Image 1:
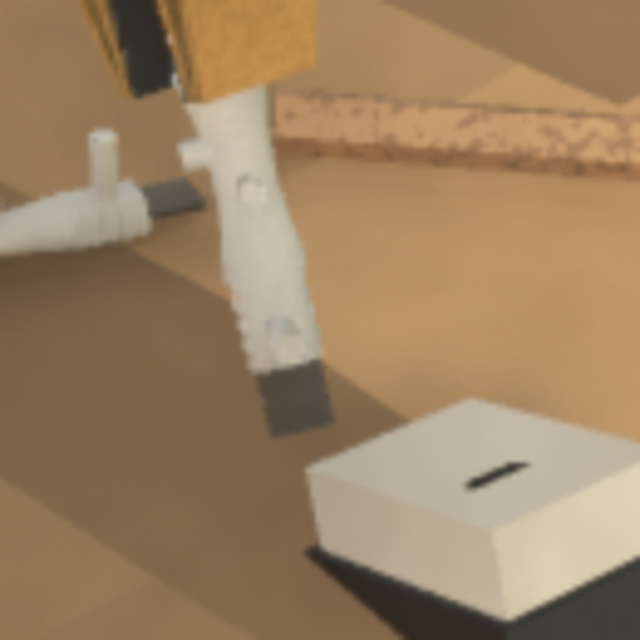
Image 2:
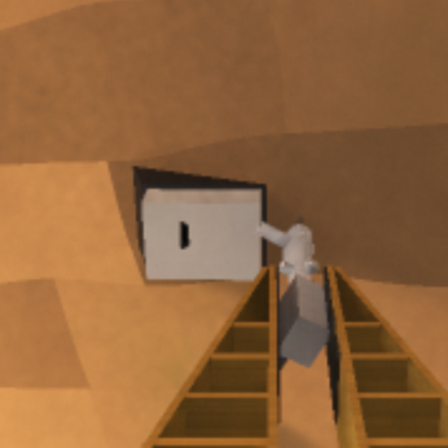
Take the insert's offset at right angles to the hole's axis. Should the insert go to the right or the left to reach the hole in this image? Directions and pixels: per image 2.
The left
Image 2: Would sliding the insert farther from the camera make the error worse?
No
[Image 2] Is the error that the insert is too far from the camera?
No
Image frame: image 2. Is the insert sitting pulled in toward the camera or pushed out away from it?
Pulled in toward the camera, 8 mm.
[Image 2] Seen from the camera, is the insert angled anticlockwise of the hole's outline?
No
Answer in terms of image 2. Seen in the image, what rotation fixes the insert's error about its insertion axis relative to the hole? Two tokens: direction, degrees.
anticlockwise 28
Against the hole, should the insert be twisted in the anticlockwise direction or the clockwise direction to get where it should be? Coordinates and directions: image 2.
anticlockwise
